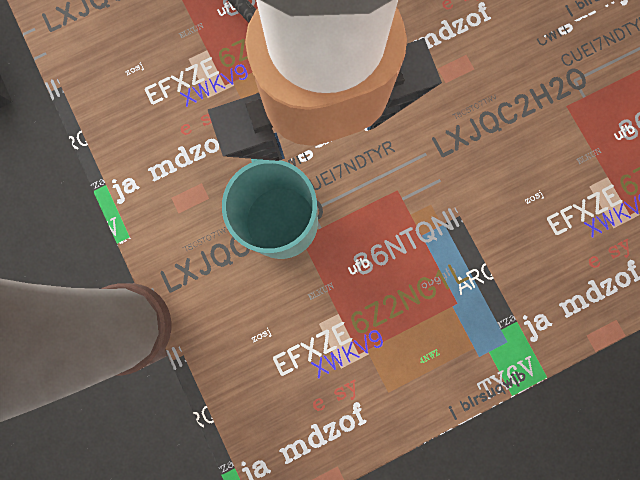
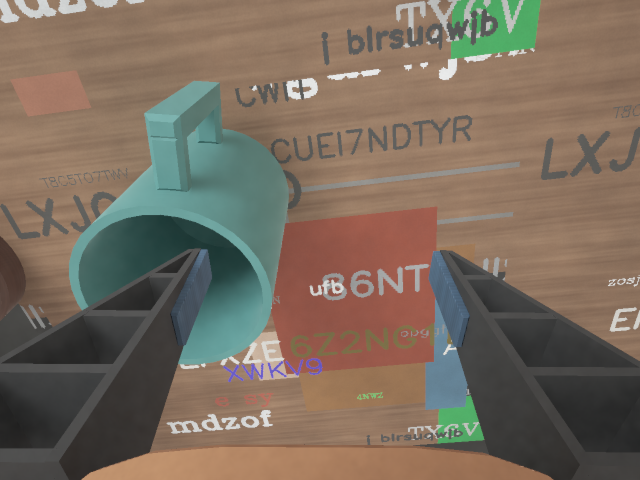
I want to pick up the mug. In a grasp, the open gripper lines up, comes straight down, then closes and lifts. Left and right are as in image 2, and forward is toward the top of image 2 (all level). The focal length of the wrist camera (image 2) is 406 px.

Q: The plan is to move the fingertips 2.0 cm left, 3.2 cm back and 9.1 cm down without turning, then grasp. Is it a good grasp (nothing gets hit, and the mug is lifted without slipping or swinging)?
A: Yes
